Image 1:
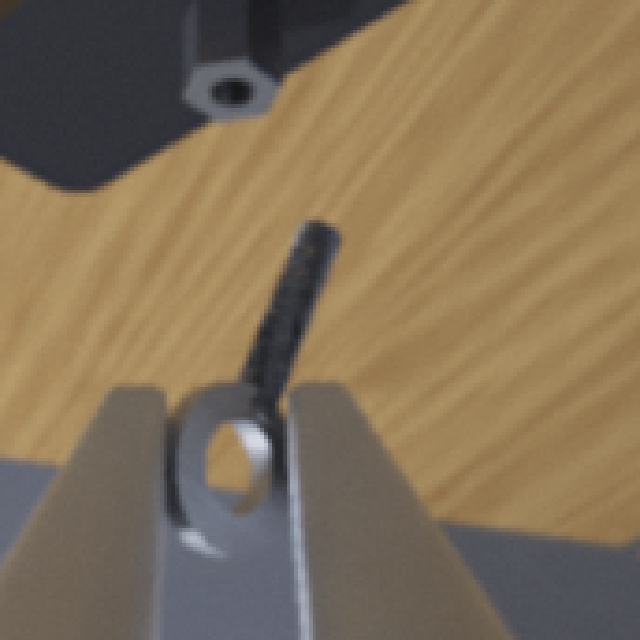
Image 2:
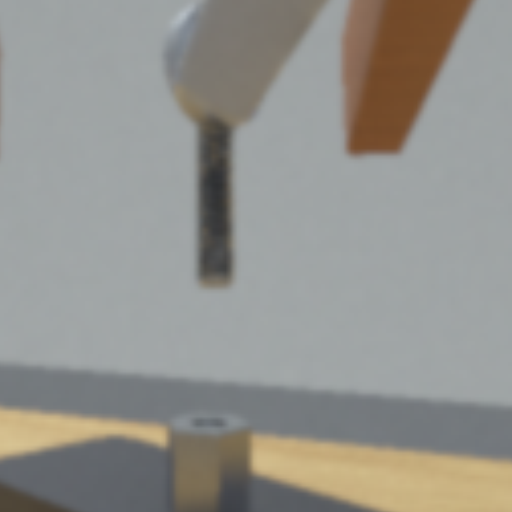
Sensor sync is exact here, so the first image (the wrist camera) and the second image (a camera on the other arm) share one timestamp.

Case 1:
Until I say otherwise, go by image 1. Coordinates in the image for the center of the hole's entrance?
[233, 93]

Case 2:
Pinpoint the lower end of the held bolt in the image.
[321, 231]

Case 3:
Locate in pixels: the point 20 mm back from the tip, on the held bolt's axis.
[258, 391]

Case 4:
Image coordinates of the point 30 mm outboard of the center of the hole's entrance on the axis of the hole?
[237, 312]

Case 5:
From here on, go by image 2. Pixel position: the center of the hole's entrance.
[209, 422]

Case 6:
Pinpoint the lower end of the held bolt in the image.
[215, 284]

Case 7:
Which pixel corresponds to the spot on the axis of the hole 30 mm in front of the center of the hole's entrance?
[212, 202]

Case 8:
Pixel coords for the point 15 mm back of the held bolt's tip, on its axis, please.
[215, 169]

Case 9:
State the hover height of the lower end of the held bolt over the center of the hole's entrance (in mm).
20.5

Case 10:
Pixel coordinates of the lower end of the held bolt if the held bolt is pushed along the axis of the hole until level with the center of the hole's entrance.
[213, 439]

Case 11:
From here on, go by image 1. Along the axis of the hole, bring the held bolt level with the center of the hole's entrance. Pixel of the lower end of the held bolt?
[310, 89]

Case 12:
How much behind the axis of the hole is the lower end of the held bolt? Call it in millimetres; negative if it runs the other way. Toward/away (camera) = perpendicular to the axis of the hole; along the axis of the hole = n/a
-0.2

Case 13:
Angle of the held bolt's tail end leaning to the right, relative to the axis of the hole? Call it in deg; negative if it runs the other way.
-22

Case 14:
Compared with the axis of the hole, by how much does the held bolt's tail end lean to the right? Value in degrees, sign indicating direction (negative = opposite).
-22

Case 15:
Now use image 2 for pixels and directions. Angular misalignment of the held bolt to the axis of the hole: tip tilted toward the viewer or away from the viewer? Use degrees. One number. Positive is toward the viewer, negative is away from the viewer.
22

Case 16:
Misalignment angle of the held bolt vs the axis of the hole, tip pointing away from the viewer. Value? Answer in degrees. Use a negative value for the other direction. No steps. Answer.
-22
